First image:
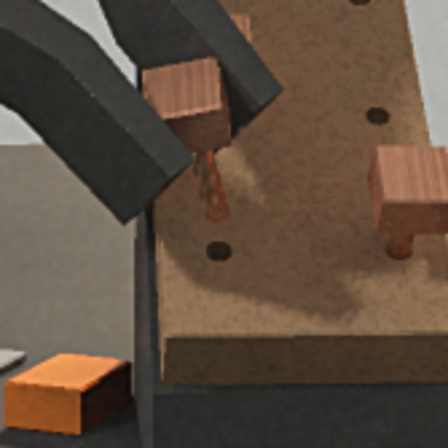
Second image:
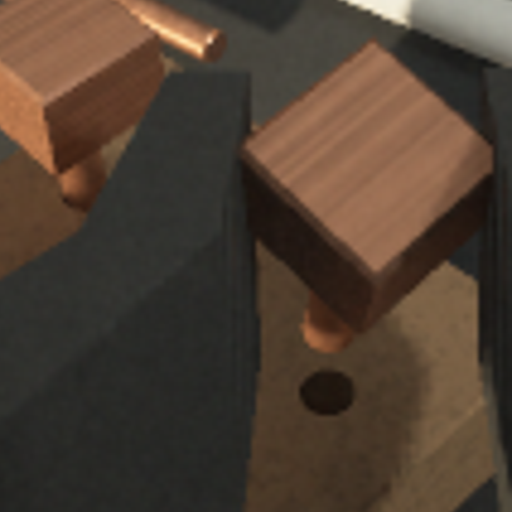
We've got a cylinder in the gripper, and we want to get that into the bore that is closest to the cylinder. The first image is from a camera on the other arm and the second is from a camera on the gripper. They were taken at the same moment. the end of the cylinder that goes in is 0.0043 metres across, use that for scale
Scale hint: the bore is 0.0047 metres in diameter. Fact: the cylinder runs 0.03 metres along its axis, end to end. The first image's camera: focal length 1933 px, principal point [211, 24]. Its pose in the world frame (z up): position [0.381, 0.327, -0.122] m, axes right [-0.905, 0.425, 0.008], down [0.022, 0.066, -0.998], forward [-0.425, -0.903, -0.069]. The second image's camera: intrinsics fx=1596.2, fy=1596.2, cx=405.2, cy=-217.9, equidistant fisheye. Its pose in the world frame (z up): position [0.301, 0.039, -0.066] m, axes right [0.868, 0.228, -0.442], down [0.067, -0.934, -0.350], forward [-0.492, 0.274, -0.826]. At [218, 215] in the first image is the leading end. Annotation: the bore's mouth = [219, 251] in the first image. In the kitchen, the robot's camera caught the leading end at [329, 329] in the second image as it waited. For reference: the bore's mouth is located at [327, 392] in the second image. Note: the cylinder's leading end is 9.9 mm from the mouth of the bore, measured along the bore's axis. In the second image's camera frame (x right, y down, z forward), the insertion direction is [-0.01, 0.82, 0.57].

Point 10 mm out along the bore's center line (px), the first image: [222, 215]
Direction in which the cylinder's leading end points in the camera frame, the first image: [0.21, 0.74, 0.63]
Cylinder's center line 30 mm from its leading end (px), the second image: [374, 155]
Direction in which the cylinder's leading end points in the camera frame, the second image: [-0.13, 0.65, 0.75]
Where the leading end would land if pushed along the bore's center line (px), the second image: [332, 397]
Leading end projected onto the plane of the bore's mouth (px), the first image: [215, 251]
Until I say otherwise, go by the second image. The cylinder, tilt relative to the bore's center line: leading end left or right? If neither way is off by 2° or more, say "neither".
Left
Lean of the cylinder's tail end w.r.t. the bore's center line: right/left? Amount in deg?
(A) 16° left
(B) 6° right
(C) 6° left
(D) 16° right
B
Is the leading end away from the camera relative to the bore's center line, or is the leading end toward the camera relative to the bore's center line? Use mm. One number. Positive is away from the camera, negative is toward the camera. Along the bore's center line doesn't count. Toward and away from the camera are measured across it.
-0.6
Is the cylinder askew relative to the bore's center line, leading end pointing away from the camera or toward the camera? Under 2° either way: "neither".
Away
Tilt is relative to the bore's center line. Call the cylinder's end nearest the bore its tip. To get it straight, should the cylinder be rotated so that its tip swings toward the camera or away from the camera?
Toward the camera
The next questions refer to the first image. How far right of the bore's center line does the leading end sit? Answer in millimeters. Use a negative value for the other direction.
-0.7
